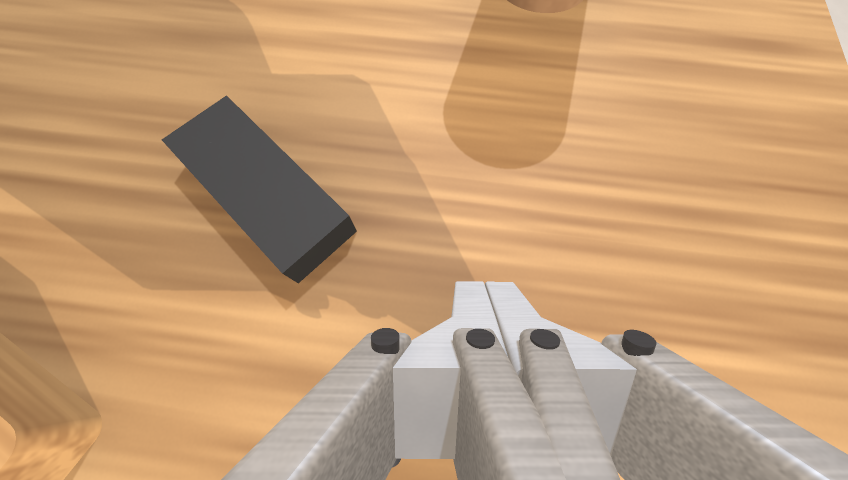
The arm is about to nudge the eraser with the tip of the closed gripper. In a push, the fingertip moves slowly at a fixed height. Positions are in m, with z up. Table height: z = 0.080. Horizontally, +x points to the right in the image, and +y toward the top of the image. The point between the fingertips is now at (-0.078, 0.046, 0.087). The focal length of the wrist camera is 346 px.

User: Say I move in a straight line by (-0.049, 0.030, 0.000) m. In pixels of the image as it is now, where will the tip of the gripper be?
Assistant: (291, 201)

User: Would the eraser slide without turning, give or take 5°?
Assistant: Yes
